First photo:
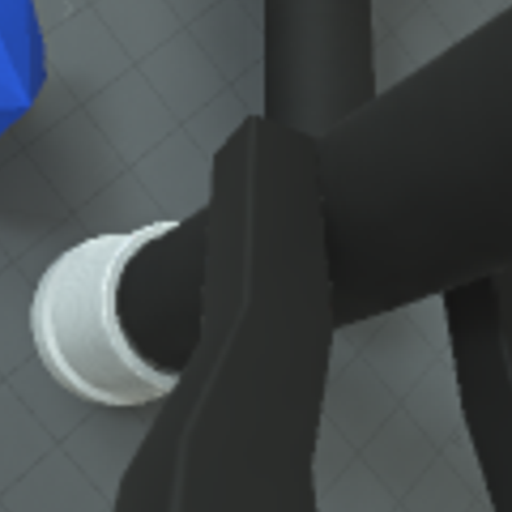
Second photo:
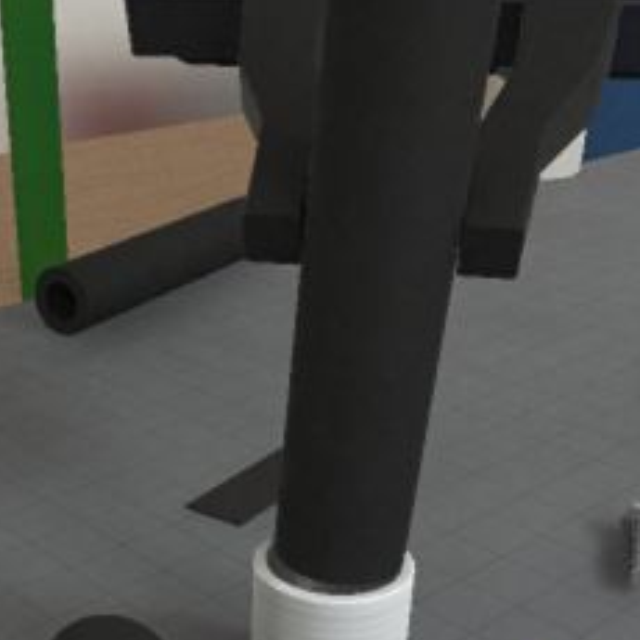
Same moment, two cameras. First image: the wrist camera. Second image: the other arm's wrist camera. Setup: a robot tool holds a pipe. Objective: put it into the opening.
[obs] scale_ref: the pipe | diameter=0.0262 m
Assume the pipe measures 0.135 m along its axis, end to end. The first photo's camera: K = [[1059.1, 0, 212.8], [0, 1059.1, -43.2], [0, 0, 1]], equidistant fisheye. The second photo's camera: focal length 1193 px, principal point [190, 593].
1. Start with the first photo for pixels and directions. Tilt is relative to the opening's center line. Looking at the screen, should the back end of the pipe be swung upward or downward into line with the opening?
downward
